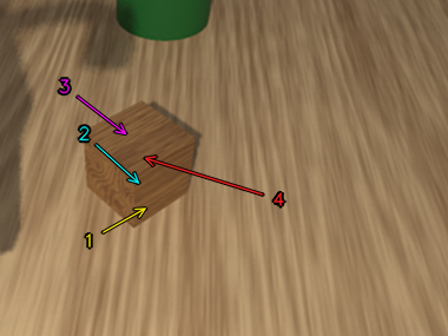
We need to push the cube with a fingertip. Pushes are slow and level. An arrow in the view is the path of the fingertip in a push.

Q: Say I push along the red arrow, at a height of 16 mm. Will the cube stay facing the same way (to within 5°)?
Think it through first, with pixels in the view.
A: The push goes from [262, 194] to [145, 158].
In the view, it goes mostly left.
The center of mass is at [137, 163]. Projected to the push's height, it's at [137, 171].
The push's line passes above the center of mass.
Pushing left, above the center of mass, turns it counterclockwise.
Answer: No.
